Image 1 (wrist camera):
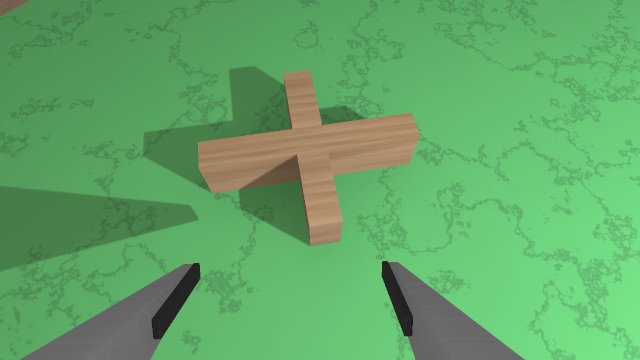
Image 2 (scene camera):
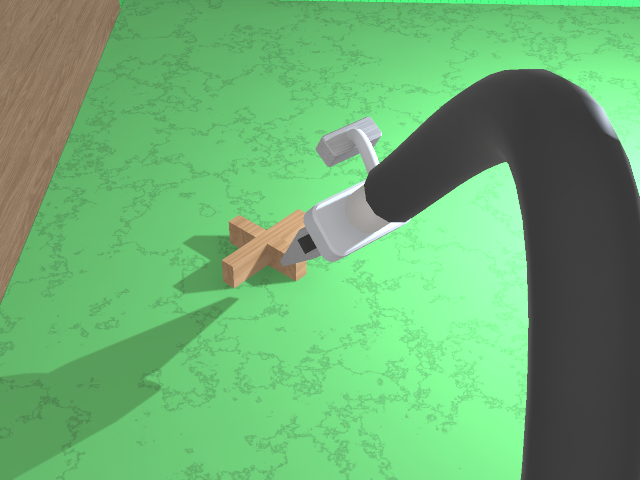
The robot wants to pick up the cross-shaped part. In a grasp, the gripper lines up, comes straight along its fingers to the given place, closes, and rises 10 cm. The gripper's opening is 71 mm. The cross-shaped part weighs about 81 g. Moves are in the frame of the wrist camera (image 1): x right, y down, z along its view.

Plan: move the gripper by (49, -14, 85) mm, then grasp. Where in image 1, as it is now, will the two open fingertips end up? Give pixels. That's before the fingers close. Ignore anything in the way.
(322, 215) and (438, 214)

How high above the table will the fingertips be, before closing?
6 mm

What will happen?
A finger hits the cross-shaped part on the way in.

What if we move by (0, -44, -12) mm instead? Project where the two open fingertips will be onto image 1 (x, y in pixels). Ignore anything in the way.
(189, 155) and (387, 153)

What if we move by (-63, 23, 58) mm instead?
(119, 288) and (249, 286)
